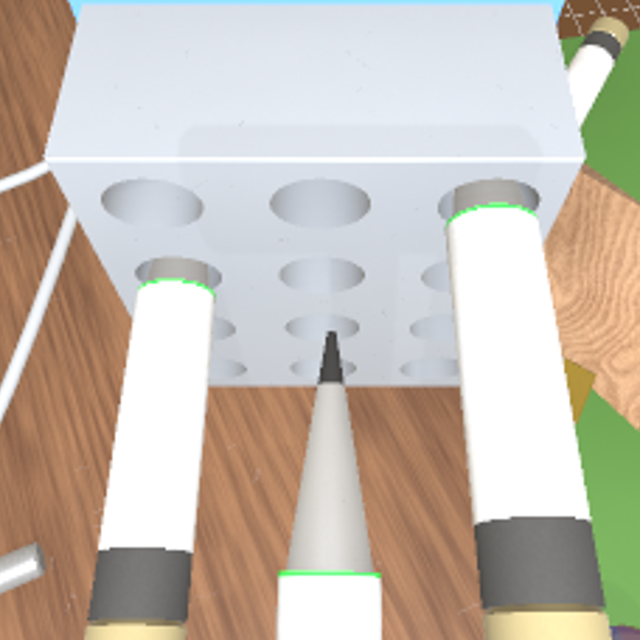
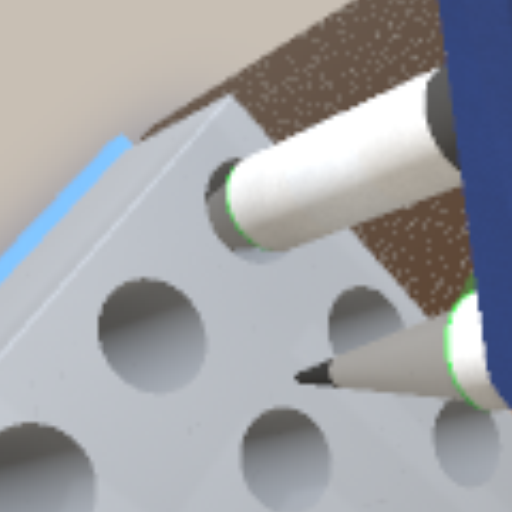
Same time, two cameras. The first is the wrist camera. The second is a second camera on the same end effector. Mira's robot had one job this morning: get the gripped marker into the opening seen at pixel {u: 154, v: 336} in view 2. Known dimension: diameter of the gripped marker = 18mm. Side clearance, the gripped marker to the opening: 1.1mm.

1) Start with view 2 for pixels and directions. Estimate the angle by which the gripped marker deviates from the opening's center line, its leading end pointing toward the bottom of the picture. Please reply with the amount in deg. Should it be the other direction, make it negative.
-4

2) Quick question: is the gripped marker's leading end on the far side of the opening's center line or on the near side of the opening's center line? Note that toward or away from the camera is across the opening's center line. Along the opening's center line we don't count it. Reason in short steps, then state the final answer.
View 2: leading end at [299, 377], opening at [154, 336]
View 1: leading end at [331, 332], opening at [320, 205]
Let g be the gap along the axis, d the offset away from view 2's camera, and s the offset downward in view 2
s ≈ 13.8 mm
In view 2 it looks 19.3 mm out along the axis: 0.53 g + 0.84 d - 0.05 s = 19.3
In view 1 it looks 25.8 mm out along the axis: 0.87 g + 0.26 d + 0.42 s = 25.8
Solving: g = 19.6 mm, d = 11.4 mm
So: far side
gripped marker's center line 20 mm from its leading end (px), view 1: [330, 436]
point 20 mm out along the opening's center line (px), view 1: [319, 299]
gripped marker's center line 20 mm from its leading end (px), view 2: [381, 366]
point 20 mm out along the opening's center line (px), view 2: [220, 313]
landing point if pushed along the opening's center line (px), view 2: [233, 395]
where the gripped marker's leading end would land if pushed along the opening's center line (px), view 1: [331, 245]
